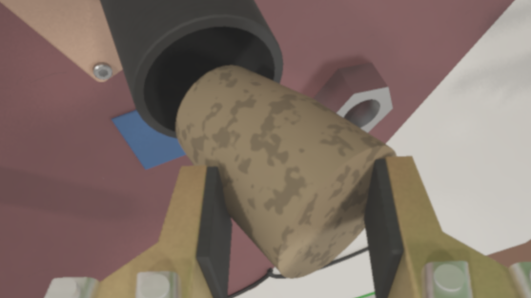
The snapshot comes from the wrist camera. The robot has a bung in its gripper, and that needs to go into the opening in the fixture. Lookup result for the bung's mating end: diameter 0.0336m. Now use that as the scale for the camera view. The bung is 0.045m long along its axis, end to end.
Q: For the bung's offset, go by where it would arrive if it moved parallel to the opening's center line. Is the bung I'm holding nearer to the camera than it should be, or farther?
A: It's farther than it should be.
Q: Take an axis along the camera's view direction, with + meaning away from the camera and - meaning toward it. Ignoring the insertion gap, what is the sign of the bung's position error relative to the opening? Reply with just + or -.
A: +
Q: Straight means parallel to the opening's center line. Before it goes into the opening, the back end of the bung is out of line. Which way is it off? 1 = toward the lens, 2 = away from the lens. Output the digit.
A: 1
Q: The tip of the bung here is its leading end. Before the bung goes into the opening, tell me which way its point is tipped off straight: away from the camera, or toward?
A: Away
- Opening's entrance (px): (212, 87)
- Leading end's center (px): (219, 114)
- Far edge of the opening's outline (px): (229, 127)
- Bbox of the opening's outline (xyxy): [143, 26, 274, 134]
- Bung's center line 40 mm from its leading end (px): (326, 204)
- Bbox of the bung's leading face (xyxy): [175, 65, 258, 157]
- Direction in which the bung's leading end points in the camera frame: [-0.65, -0.63, 0.43]
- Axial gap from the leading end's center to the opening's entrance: 4.8 mm
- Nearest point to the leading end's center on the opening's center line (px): (218, 100)
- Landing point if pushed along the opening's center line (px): (214, 101)
